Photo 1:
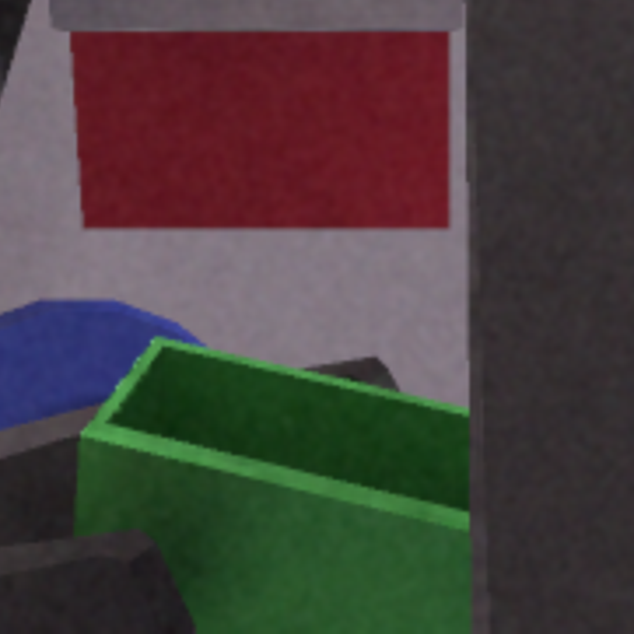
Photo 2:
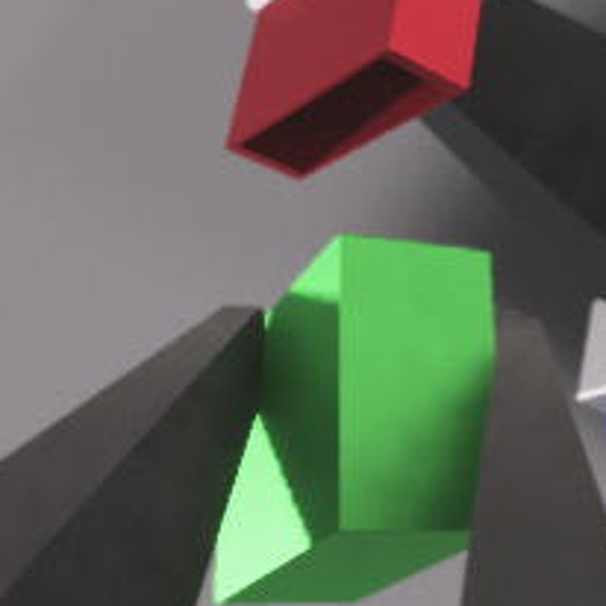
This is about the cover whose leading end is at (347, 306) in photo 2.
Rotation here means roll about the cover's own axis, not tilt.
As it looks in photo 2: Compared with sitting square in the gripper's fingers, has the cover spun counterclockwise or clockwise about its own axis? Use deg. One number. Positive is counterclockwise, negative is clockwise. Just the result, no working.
-26.9
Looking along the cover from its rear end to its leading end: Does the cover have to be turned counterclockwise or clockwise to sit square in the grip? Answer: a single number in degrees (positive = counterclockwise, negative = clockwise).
26.9
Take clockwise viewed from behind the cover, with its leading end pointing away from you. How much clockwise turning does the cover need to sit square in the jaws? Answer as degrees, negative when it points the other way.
-26.9
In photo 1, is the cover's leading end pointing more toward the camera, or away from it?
toward
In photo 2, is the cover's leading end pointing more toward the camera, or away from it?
away
